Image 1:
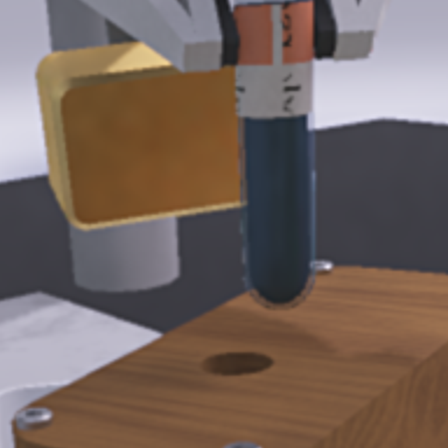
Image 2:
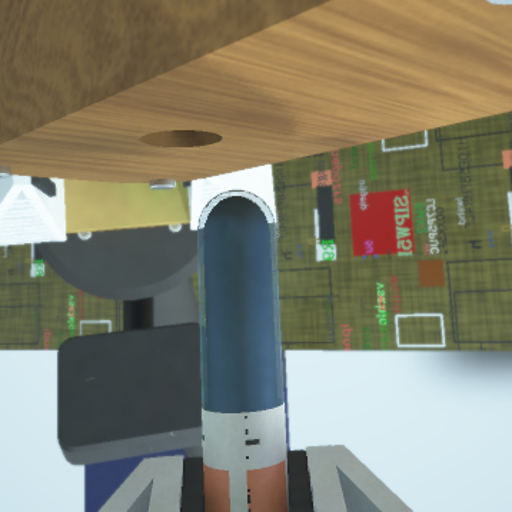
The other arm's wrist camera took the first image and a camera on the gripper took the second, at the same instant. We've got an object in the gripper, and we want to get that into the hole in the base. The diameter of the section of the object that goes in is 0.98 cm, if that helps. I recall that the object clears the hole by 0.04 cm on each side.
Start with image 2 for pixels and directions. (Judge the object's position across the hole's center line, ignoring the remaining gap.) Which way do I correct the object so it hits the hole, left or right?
left

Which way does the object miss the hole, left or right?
right
